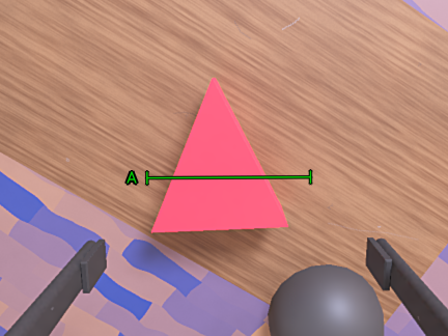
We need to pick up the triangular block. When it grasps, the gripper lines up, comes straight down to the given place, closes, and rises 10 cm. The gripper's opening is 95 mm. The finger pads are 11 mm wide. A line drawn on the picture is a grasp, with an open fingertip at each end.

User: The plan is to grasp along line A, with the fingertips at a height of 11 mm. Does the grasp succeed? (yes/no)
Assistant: yes
